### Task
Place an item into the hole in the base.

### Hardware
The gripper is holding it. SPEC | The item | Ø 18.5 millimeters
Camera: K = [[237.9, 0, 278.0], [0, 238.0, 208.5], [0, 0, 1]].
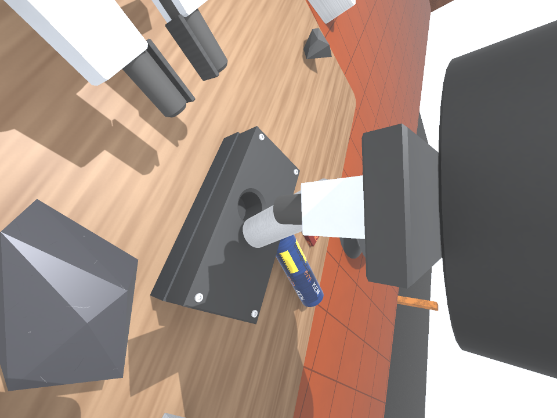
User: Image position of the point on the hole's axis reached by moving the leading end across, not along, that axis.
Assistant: (259, 206)

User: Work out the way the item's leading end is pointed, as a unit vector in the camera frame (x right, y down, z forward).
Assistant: [-0.68, 0.35, 0.64]

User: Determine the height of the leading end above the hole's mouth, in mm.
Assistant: 5.9 mm

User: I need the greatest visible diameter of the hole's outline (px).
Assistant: 32 px

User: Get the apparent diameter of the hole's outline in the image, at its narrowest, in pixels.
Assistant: 24 px

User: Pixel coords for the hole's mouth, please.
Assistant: (252, 207)

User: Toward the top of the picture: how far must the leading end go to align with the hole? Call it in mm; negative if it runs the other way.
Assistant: 15.3

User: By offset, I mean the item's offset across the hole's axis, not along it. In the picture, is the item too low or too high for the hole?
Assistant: It's too low in the picture.

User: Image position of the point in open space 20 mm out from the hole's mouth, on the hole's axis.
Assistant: (276, 204)

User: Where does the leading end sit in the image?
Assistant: (255, 232)

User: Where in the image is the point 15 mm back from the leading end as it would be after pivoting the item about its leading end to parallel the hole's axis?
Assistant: (274, 232)

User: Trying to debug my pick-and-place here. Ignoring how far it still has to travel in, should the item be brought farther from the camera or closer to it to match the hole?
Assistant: Farther

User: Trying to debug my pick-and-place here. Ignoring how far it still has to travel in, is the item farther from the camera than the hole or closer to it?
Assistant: Closer

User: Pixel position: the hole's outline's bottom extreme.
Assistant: (253, 223)

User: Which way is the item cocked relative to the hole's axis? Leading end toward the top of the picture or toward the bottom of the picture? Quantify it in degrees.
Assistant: down, 16.5 deg

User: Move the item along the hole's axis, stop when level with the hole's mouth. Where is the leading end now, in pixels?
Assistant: (248, 232)
